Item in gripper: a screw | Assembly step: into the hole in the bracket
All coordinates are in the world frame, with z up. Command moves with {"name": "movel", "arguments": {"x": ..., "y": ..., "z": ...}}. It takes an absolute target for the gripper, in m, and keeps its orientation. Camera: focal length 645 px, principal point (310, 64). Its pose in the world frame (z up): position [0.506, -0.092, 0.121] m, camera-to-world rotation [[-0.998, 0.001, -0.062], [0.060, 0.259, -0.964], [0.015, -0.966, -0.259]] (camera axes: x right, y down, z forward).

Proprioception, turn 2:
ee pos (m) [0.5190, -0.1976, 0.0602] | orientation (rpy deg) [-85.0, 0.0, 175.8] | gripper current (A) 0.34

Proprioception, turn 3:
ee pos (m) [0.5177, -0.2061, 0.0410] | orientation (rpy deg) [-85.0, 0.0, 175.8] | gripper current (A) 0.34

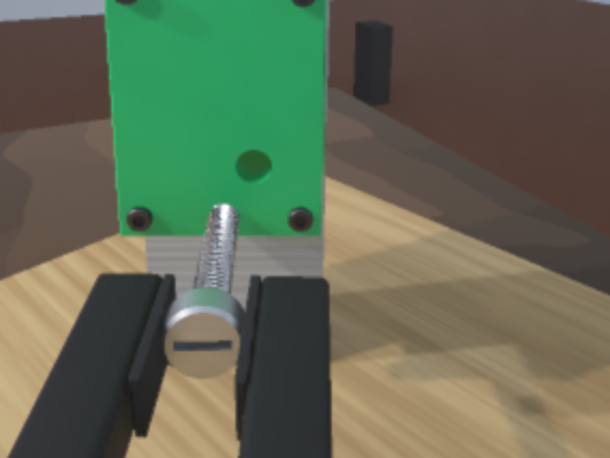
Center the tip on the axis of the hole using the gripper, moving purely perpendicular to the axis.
{"name": "movel", "arguments": {"x": 0.5101, "y": -0.2058, "z": 0.0545}}
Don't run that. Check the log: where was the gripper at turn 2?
[0.5190, -0.1976, 0.0602]
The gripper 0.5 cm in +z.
{"name": "movel", "arguments": {"x": 0.5177, "y": -0.2061, "z": 0.0460}}
